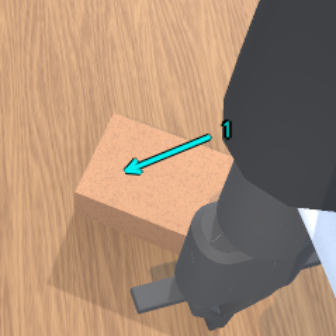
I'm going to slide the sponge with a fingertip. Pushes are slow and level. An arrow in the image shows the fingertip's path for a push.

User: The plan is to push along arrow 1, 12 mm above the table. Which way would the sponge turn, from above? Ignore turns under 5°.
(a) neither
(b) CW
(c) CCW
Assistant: c
